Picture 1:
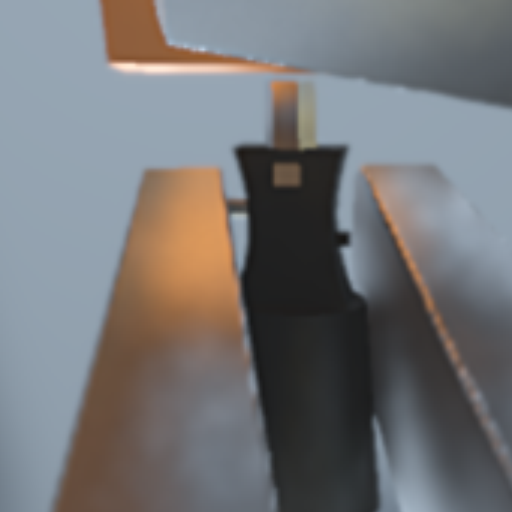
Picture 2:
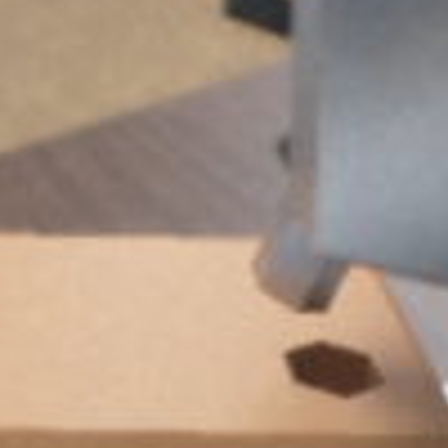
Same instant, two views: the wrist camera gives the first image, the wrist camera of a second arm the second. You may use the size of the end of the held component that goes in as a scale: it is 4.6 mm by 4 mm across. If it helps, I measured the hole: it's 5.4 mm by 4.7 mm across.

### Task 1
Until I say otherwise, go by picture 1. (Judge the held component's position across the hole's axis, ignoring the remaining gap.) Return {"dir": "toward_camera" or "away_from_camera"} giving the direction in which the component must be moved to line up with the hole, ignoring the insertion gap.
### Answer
{"dir": "toward_camera"}
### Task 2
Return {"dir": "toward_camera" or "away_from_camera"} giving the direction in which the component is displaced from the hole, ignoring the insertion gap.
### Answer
{"dir": "away_from_camera"}
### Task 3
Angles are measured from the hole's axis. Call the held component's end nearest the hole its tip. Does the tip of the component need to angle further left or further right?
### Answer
Further left
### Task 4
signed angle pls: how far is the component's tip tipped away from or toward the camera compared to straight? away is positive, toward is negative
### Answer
+20°
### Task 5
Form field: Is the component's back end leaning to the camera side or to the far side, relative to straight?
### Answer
The back end leans 20° to the camera side.
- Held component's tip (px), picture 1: (289, 79)
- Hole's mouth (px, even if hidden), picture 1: (295, 50)
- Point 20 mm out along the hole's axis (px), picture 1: (315, 264)
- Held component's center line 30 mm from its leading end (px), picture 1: (298, 450)
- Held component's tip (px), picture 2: (286, 291)
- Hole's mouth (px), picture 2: (332, 367)
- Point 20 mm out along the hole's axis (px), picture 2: (364, 11)
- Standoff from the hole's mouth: 0.37 cm
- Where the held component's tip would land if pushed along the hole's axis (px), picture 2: (281, 352)
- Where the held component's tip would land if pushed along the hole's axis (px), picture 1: (286, 40)
